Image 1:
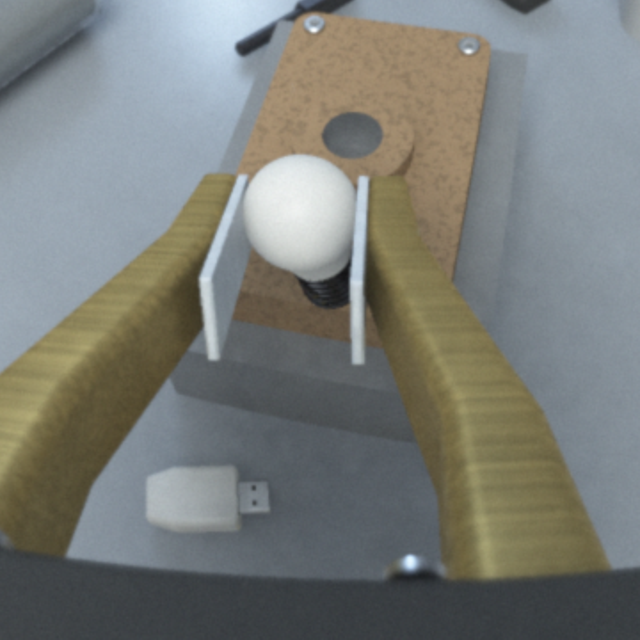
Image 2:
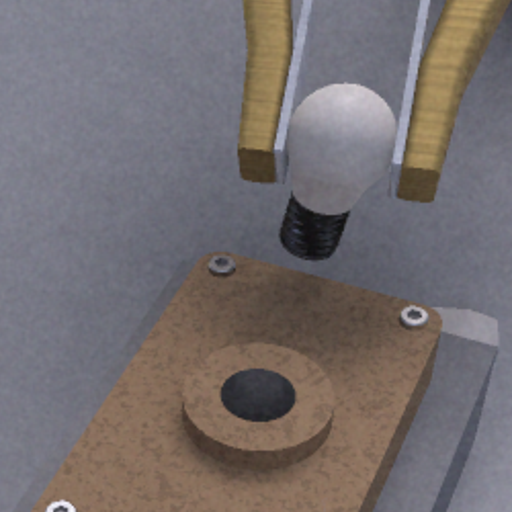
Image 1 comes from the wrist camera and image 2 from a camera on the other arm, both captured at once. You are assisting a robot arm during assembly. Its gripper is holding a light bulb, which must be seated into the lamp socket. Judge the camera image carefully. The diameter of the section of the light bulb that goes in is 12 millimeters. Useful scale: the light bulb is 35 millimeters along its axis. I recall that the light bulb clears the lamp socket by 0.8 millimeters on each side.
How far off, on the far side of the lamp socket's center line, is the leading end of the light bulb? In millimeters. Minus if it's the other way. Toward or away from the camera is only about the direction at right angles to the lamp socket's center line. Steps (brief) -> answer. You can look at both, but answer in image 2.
Image 2: bottom at (307, 242), lamp socket at (258, 394)
Image 1: bottom at (333, 283), lamp socket at (352, 134)
Let g be the gap along the axis, d the offset away from image 2's camera, and s the offset to the right in image 2
s ≈ 6.7 mm
In image 2 it looks 30.7 mm out along the axis: 0.7 g + 0.71 d - 0.01 s = 30.7
In image 1 it looks -28.4 mm out along the axis: 0.64 g - 0.77 d - 0.03 s = -28.4
Solving: g = 3.7 mm, d = 39.7 mm
Answer: 39.7
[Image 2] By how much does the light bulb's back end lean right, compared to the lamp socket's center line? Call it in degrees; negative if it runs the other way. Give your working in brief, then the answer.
Bottom at (307, 242)
30 mm back along its center line: (349, 116)
If it were straight, that would be at (320, 112)
The difference has a component of 29.5 px right
At about 5.64 px/mm, that's 29.5 / 5.64 = 5.2 mm
Its back end leans asin(5.2 / 30) = 10° that way, so its bottom points left
Answer: 10
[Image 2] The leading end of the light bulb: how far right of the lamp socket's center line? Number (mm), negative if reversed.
6.7
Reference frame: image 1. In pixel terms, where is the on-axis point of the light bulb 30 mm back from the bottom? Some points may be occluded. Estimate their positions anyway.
(293, 196)
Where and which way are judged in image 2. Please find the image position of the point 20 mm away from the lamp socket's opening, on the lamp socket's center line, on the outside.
(264, 311)
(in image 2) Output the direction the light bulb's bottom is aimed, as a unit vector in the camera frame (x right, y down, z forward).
[-0.11, 0.66, 0.74]
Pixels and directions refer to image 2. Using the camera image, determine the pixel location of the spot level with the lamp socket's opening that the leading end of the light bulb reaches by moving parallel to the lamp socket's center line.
(305, 256)
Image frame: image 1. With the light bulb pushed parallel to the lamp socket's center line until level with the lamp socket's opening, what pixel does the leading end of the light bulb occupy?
(334, 293)
